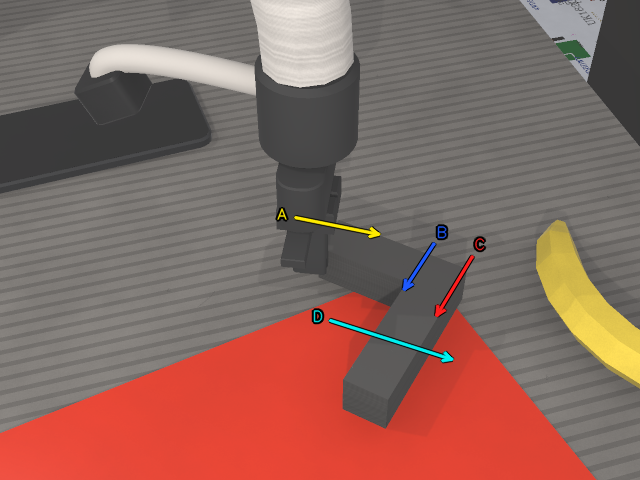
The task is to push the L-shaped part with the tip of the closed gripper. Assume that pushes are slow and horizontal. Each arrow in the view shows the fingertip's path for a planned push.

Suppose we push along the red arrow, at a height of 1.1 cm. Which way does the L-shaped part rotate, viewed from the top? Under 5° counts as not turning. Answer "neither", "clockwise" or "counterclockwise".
clockwise
